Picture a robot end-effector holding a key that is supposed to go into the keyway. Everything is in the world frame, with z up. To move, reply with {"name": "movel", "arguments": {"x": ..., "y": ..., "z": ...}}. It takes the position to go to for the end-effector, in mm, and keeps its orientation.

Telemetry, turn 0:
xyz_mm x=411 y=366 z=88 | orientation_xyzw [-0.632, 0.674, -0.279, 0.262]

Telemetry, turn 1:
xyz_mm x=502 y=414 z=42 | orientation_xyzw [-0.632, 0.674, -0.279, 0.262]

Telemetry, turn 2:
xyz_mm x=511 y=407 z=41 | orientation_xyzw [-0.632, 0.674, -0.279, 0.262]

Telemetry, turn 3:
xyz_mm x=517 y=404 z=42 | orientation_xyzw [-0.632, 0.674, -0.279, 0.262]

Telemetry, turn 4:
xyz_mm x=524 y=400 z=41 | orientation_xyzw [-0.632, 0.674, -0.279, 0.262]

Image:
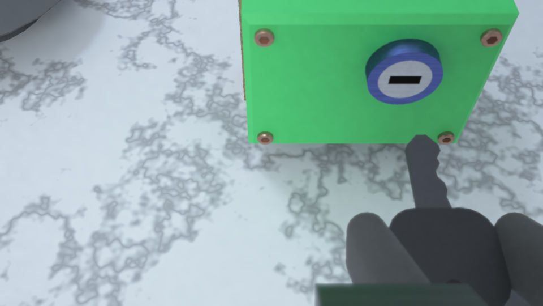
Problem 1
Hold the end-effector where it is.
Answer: {"name": "movel", "arguments": {"x": 524, "y": 400, "z": 41}}
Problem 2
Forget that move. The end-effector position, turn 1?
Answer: x=502 y=414 z=42
